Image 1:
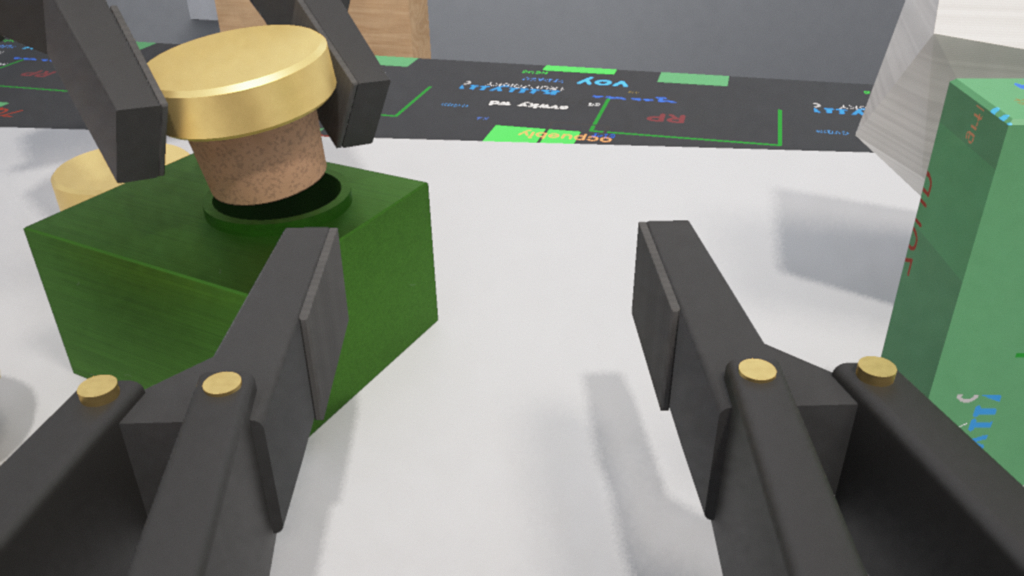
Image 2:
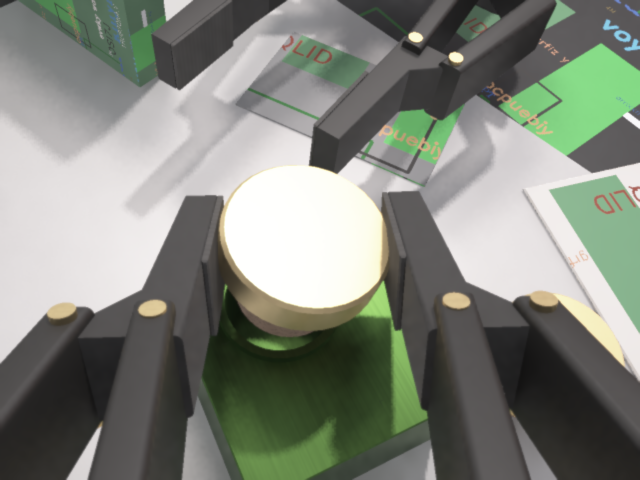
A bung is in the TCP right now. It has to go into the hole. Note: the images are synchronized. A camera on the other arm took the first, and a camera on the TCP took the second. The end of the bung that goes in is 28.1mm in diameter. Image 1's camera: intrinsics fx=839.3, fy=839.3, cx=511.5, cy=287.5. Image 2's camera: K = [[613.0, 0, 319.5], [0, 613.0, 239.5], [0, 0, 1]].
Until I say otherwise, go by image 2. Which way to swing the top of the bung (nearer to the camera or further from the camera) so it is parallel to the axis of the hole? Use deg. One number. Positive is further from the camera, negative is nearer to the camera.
-1
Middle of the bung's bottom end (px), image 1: (269, 175)
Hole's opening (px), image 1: (277, 192)
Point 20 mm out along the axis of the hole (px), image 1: (263, 108)
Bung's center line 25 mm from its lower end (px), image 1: (236, 69)
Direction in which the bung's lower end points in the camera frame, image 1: [0.11, 0.81, 0.57]
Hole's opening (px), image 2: (279, 298)
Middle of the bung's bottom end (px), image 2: (285, 290)
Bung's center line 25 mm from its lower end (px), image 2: (306, 239)
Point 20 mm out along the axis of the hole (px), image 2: (284, 260)
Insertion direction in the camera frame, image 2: [-0.11, 0.53, 0.84]
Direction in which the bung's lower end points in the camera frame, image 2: [-0.23, 0.53, 0.82]
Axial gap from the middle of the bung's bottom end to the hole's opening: 4.6 mm
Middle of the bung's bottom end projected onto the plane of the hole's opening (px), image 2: (284, 298)
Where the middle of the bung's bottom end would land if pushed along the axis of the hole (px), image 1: (272, 194)
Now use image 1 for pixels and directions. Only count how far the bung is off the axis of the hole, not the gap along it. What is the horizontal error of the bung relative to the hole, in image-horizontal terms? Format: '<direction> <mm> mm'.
left 1.2 mm
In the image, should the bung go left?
No
